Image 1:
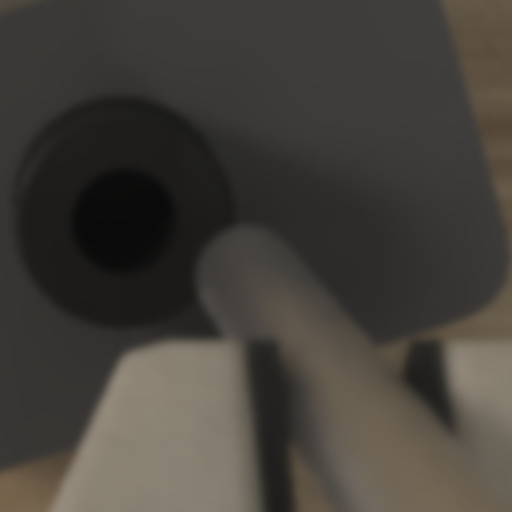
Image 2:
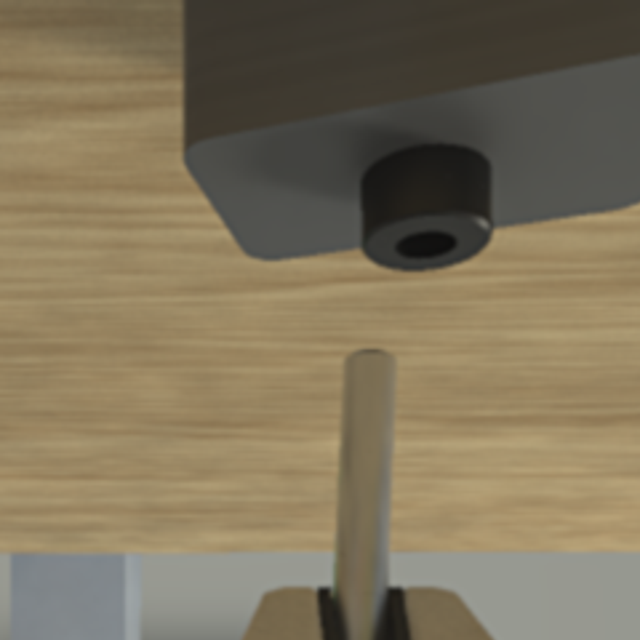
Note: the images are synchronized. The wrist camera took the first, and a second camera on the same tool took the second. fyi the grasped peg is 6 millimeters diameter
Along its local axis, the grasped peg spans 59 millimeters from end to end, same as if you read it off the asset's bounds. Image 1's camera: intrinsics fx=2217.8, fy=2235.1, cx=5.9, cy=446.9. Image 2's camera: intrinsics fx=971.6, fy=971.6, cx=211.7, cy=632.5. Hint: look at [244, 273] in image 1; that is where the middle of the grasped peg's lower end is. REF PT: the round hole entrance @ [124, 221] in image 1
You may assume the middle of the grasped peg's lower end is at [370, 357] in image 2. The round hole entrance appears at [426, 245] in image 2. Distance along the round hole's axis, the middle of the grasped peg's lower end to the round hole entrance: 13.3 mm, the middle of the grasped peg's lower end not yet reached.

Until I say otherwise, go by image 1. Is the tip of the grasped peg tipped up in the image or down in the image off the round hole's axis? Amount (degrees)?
Up, 1°
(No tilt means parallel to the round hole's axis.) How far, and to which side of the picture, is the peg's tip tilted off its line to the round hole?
3° to the left
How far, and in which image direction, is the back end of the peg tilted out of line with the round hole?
3° to the right
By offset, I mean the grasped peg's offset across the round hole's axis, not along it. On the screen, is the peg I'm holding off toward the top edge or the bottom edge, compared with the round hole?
bottom
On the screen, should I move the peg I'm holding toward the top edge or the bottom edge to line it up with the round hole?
top
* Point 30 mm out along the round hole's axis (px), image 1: [153, 318]
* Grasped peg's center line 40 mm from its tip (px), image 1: [390, 473]
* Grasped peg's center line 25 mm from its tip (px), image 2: [360, 578]
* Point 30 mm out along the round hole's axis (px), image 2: [429, 505]
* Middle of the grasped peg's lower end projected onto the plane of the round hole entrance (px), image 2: [369, 242]
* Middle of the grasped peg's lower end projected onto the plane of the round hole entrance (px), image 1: [223, 234]
